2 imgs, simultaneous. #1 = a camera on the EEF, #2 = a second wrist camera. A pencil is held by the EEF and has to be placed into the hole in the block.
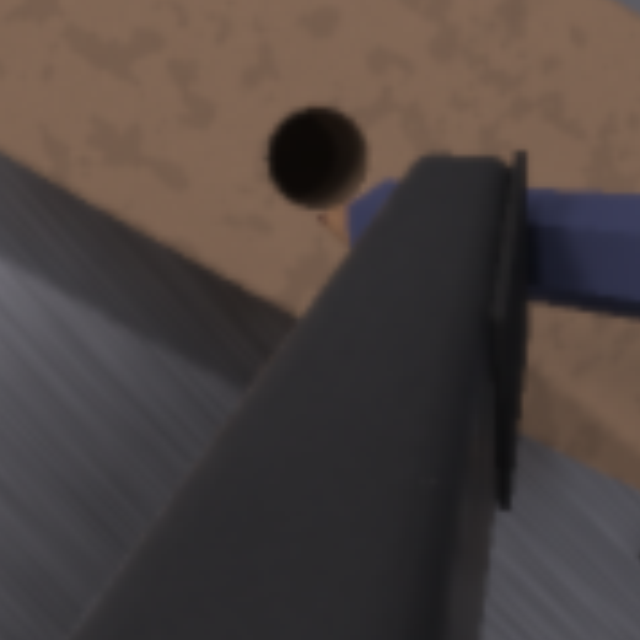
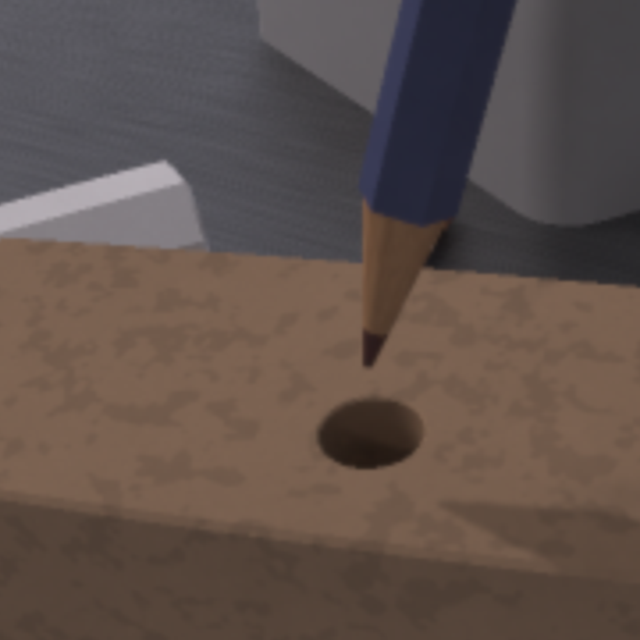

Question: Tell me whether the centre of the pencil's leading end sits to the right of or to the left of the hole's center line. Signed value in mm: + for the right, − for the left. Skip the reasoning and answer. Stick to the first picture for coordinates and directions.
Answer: 0

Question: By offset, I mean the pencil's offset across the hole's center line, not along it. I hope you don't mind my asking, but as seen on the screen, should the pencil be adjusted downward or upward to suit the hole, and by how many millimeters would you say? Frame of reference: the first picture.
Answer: Upward, 5 mm

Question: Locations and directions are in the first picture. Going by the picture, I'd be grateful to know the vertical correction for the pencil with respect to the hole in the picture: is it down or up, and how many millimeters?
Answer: Up, 5 mm

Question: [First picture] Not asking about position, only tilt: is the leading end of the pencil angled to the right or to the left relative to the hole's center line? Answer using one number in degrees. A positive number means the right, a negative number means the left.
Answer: -16
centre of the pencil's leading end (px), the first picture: x=321, y=218
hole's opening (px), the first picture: x=318, y=158
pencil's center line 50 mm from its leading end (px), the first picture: x=581, y=251
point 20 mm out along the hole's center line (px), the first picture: x=334, y=161
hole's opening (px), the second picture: x=371, y=431
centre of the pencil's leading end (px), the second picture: x=367, y=365
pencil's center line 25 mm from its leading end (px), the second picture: x=434, y=93
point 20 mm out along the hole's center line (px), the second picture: x=351, y=248
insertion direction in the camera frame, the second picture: [-0.01, 0.78, 0.63]
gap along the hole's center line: 12 mm
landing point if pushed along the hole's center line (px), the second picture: x=379, y=468
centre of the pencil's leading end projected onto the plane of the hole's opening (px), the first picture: x=313, y=213
